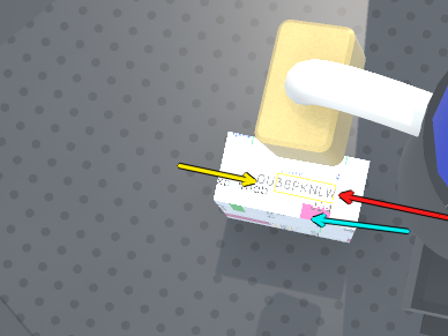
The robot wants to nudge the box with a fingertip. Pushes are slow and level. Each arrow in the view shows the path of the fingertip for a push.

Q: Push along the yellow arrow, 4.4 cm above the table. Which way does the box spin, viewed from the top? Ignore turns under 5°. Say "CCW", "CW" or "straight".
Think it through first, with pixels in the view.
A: The push goes from (179, 165) to (253, 181).
In the view, it goes mostly right.
The center of mass is at (293, 191).
The push's line passes through the center of mass.
Pushing right, through the center of mass, slides it with almost no turn.
Answer: straight
